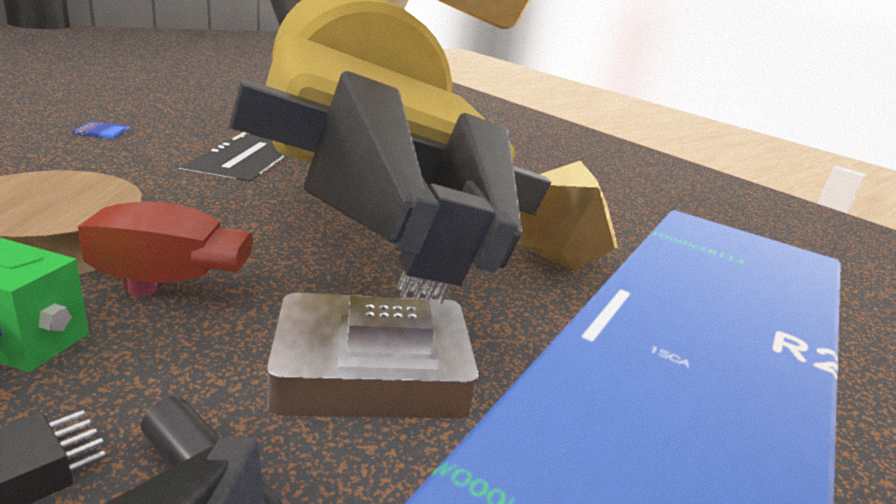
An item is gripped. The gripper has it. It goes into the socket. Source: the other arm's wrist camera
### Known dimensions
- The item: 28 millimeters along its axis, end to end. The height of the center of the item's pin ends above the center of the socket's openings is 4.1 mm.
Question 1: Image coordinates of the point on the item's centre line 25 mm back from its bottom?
(458, 209)
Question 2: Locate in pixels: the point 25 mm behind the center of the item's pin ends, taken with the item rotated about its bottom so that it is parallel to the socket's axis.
(431, 203)
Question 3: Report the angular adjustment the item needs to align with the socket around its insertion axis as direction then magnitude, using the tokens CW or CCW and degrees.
CW 12
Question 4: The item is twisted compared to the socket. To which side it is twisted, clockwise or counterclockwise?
Counterclockwise
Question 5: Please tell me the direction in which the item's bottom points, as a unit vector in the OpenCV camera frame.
[-0.39, 0.84, 0.38]
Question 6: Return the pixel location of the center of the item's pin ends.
(419, 295)
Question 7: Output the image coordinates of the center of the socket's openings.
(391, 311)
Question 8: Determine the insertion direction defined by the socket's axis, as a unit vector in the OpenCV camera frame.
[-0.13, 0.89, 0.44]
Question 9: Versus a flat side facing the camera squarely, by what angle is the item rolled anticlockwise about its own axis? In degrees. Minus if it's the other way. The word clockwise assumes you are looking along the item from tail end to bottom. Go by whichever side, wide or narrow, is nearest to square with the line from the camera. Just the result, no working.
29
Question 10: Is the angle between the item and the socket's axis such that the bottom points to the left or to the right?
Left
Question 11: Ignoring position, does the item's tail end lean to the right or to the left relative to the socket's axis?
Right
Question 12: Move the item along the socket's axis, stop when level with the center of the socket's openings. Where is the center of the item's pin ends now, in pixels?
(417, 308)
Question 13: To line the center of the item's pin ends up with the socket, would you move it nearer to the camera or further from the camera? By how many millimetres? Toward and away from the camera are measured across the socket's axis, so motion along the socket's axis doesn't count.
Nearer, 2.7 mm
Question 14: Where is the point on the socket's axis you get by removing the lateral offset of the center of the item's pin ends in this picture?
(392, 297)
